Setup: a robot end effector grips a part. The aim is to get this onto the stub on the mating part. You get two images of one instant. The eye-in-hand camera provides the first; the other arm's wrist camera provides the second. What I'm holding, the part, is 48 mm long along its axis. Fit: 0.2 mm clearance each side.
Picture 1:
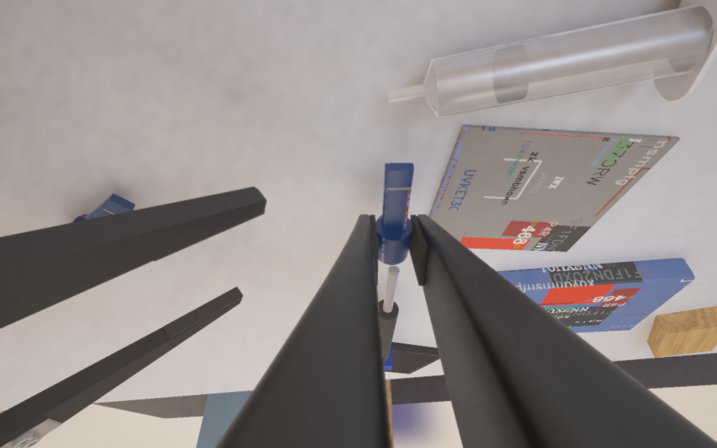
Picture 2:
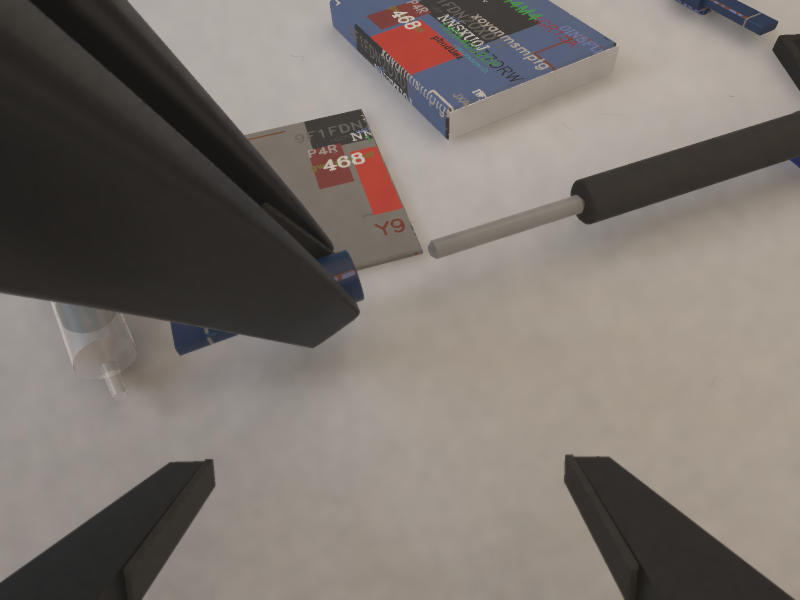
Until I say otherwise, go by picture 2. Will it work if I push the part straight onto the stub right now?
No. Swing the part's back end 2 deg toward the top of the picture, pivoting on its leading end. Move the part 5 mm to the far side. Then guide it straight on.
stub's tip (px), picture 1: (394,268)
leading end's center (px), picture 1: (391,251)
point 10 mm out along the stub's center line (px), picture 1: (395,258)
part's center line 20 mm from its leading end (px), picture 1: (394,221)
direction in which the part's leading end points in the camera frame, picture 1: [0.02, 0.61, 0.79]
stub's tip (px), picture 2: (429,251)
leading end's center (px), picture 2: (355,274)
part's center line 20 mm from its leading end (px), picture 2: (282,300)
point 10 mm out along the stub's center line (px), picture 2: (396,261)
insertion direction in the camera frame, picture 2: [0.94, -0.31, 0.17]
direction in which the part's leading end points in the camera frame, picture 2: [0.93, -0.34, 0.15]
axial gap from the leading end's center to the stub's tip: 22 mm
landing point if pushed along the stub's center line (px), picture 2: (434,249)
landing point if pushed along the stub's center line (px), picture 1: (387,276)
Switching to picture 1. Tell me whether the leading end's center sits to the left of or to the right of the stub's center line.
left
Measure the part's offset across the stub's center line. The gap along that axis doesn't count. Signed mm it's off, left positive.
2 mm
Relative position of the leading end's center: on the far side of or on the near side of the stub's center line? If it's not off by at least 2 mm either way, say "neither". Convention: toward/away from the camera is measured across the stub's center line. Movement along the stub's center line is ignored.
near side
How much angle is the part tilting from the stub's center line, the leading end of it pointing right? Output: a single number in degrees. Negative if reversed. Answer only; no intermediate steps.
+1
